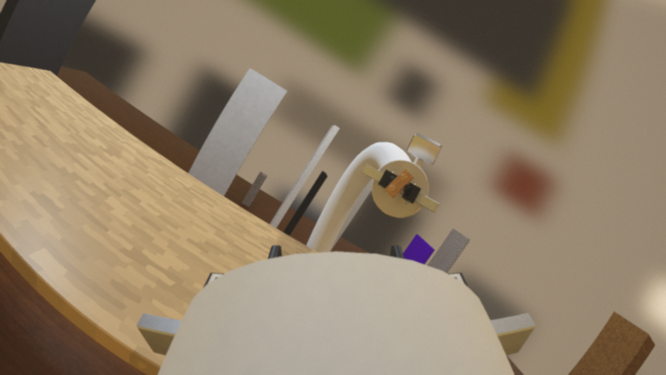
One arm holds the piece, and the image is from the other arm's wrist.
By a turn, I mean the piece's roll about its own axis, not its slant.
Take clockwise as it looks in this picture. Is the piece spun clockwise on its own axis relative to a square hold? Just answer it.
yes
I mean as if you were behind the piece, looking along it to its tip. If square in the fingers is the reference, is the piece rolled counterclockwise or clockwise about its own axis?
counterclockwise
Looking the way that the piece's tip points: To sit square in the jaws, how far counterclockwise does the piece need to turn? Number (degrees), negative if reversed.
-17
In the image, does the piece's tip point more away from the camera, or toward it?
toward
